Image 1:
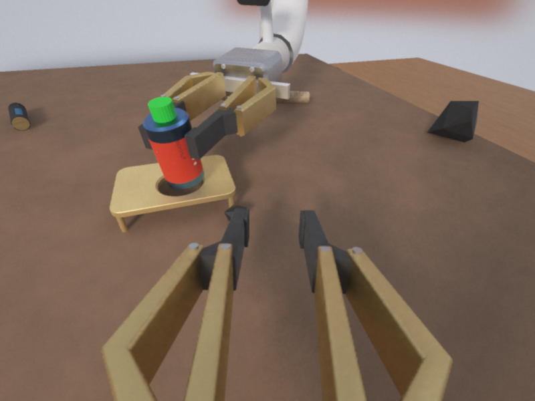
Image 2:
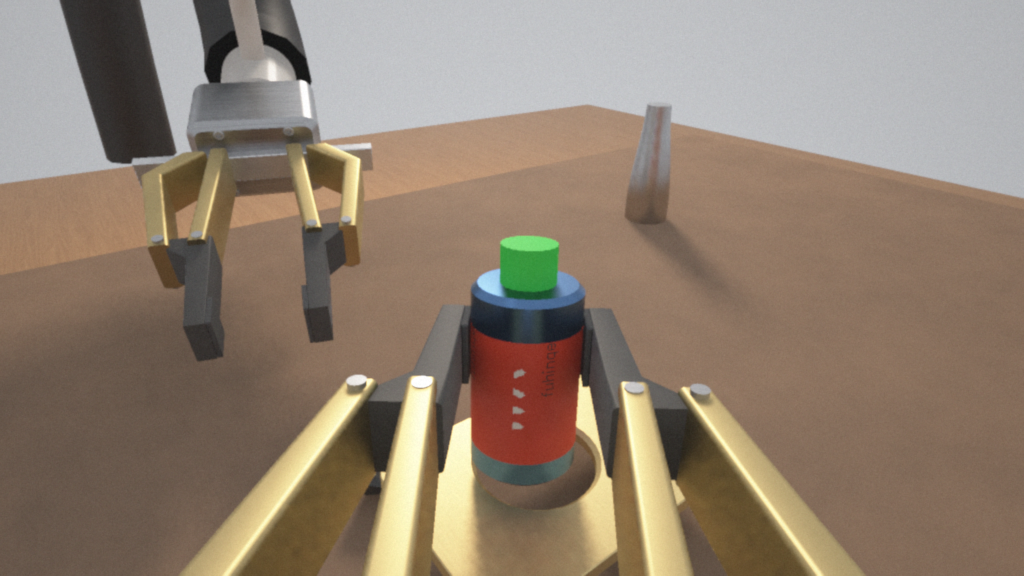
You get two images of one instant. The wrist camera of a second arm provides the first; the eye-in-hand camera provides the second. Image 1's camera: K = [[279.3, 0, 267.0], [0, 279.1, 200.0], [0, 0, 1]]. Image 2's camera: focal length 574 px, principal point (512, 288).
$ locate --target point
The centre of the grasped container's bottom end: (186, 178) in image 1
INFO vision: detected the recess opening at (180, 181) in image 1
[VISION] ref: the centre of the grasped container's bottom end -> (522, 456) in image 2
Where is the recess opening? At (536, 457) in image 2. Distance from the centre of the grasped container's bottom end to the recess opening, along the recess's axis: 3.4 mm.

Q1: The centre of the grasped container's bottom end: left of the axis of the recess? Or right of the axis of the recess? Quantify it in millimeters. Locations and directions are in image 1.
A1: Right, 5.5 mm
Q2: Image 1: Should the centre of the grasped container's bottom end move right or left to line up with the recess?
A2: Left
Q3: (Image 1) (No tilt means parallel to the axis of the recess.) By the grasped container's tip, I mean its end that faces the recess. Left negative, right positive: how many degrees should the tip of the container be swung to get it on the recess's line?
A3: -6°
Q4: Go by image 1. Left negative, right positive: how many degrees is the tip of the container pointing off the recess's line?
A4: 6°
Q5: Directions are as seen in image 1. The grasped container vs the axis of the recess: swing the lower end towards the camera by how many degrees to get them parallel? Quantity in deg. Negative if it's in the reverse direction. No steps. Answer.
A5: 6
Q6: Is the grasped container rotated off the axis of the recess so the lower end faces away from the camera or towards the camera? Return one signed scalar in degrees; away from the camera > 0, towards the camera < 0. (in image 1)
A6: 6
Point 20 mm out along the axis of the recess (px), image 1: (176, 163)
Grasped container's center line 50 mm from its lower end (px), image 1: (169, 130)
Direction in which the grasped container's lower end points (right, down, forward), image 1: [0.05, 0.70, 0.71]
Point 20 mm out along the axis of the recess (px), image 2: (538, 411)
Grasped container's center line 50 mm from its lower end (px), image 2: (527, 317)
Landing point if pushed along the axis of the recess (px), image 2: (522, 463)
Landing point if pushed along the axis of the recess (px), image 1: (186, 181)
